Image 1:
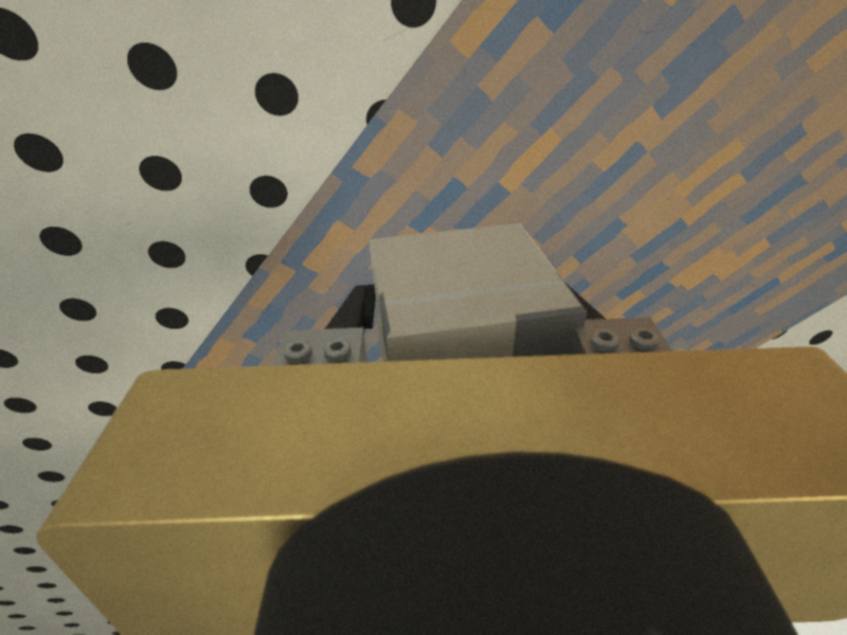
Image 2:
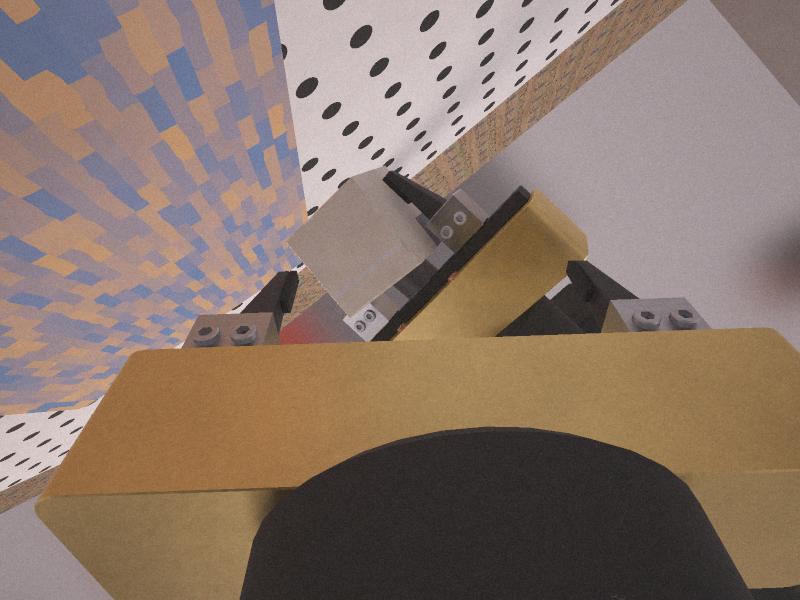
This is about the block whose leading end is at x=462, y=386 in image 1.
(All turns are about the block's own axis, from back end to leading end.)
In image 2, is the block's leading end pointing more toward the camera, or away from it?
Toward
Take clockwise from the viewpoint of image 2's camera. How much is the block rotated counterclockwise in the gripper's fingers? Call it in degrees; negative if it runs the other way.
-9
